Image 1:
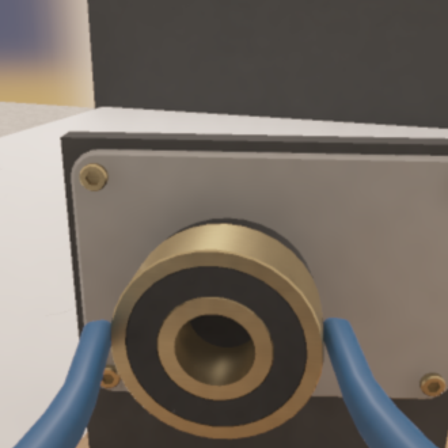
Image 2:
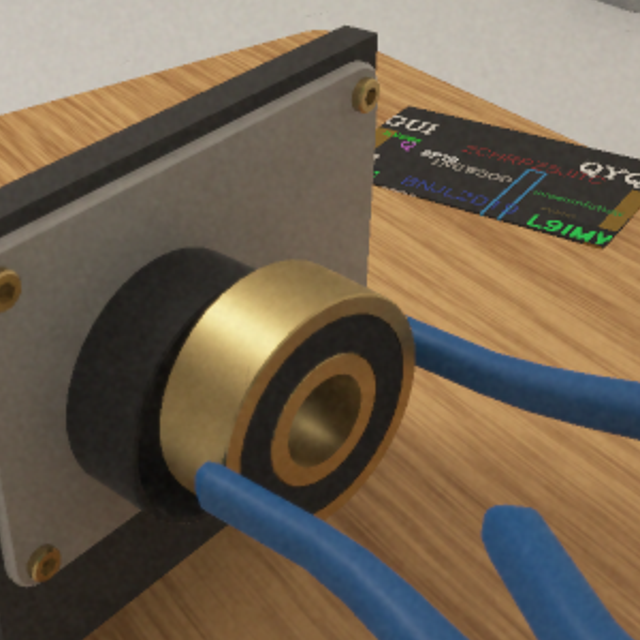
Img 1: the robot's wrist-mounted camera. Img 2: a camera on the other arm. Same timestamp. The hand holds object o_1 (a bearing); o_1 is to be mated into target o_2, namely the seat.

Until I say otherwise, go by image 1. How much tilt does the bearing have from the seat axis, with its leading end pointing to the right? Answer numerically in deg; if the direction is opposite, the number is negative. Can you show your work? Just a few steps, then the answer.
Leading end at (224, 315)
10 mm back along its center line: (217, 341)
If it were straight, that would be at (222, 343)
The difference has a component of 5.8 px to the left
At about 5.55 px/mm, that's 5.8 / 5.55 = 1.0 mm
Its tail end leans asin(1.0 / 10) = 6° that way, so its leading end points to the right
So: +6

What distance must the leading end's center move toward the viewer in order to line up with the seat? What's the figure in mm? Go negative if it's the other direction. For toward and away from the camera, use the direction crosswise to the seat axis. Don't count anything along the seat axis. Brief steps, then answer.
Image 1: leading end at (224, 315), seat at (225, 332)
Image 2: leading end at (260, 381), seat at (227, 404)
Let g be the gap along the axis, d the offset away from image 1's camera, and s the offset to the right in image 1
s ≈ -0.4 mm
In image 1 it looks -3.3 mm out along the axis: 0.52 g + 0.86 d = -3.3
In image 2 it looks 2.5 mm out along the axis: 0.85 g + 0.38 d + 0.38 s = 2.5
Solving: g = 6.6 mm, d = -7.8 mm
So: -7.8
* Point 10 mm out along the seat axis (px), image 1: (223, 359)
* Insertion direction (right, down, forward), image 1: [0.02, -0.36, 0.93]
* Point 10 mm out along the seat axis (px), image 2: (277, 432)
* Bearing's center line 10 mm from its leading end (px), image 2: (309, 411)
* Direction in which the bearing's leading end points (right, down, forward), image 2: [-0.61, -0.39, 0.68]
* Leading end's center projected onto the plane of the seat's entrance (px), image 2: (226, 363)
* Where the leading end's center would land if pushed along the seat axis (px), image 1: (225, 299)
